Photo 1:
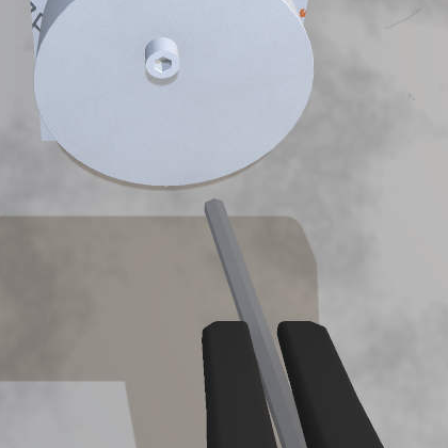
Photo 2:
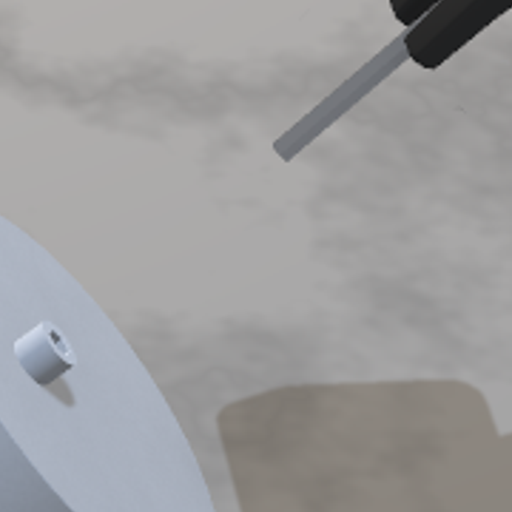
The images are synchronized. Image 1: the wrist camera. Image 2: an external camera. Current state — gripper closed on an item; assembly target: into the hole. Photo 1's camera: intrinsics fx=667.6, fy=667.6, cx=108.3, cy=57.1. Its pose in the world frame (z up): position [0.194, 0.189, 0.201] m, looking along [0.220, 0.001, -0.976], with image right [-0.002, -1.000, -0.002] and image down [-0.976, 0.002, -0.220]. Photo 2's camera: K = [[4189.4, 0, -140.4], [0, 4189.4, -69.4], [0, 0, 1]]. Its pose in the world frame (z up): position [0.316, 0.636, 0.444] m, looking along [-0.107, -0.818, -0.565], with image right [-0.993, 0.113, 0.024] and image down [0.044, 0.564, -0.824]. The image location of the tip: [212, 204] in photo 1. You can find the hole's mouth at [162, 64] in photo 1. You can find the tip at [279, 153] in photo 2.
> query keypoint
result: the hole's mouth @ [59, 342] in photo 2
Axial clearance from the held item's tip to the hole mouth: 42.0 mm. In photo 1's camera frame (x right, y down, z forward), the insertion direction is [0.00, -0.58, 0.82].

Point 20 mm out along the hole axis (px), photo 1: [169, 122]
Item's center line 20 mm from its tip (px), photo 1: [246, 302]
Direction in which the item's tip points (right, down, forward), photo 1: [-0.13, -0.57, 0.81]
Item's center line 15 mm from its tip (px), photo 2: [358, 85]
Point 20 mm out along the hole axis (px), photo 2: [166, 265]
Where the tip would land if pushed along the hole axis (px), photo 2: [53, 316]
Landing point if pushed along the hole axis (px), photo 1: [189, 65]
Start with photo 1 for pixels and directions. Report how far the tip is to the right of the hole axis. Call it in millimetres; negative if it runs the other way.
+6
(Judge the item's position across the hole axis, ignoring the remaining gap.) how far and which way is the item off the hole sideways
6 mm right
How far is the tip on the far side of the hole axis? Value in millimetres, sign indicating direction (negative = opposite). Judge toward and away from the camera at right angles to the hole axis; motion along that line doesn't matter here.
+1
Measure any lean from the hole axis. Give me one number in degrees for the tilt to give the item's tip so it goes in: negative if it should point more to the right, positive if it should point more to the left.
-7.5°
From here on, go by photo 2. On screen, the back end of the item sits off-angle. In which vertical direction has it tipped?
Up
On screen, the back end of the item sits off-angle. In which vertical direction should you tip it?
Down
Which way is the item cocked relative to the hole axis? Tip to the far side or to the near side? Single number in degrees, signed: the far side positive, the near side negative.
-6.1
